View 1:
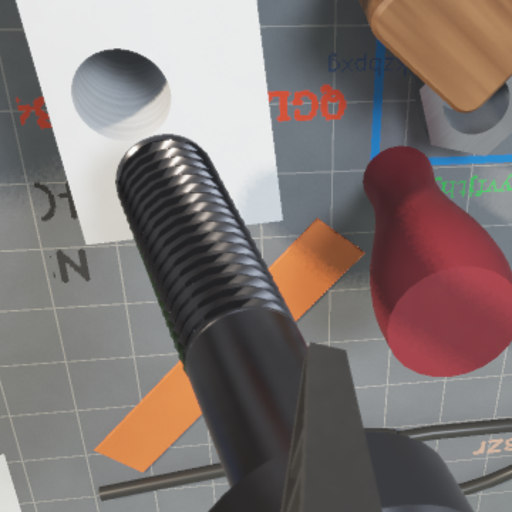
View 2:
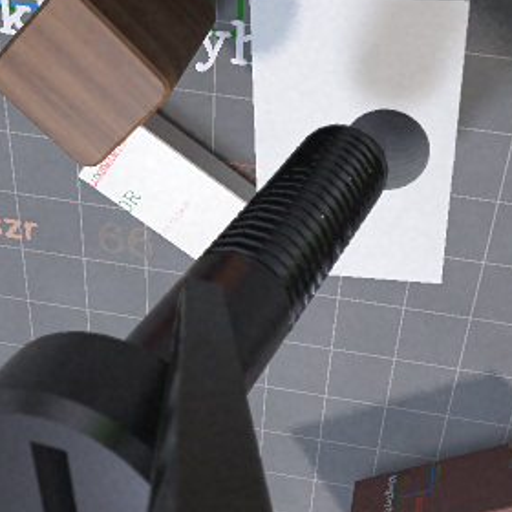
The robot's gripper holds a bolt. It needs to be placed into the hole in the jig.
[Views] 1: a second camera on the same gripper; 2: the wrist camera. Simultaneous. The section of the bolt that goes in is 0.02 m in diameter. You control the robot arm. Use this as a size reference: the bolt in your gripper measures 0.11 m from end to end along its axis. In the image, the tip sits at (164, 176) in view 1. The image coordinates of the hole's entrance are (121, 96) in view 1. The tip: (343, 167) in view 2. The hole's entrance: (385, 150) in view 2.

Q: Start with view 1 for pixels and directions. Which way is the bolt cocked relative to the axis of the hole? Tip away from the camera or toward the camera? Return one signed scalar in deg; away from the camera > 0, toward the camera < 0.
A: -1
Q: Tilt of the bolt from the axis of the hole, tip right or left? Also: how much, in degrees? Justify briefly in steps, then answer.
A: Tip at (164, 176)
50 mm back along its center line: (233, 330)
If it were straight, that would be at (171, 330)
The difference has a component of 62.9 px right
At about 6.21 px/mm, that's 62.9 / 6.21 = 10.1 mm
Its tail end leans asin(10.1 / 50) = 12° that way, so its tip points left
=> Left, 12°
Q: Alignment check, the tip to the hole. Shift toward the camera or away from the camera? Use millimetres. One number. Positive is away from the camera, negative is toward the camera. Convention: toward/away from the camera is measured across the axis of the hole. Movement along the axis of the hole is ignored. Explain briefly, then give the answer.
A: View 1: tip at (164, 176), hole at (121, 96)
View 2: tip at (343, 167), hole at (385, 150)
Let g be the gap along the axis, d the offset away from view 1's camera, and s the offset to the right in view 1
s ≈ 8.2 mm
In view 1 it looks 14.4 mm out along the axis: 0.42 g + 0.91 d - 0.04 s = 14.4
In view 2 it looks 4.8 mm out along the axis: 0.45 g - 0.89 d - 0.06 s = 4.8
Solving: g = 22.9 mm, d = 5.6 mm
=> -5.6
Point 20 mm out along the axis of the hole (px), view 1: (121, 141)
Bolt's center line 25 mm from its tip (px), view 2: (302, 220)
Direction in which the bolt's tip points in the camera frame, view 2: [0.36, -0.54, 0.76]
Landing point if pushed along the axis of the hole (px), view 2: (355, 119)
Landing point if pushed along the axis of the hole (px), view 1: (162, 124)
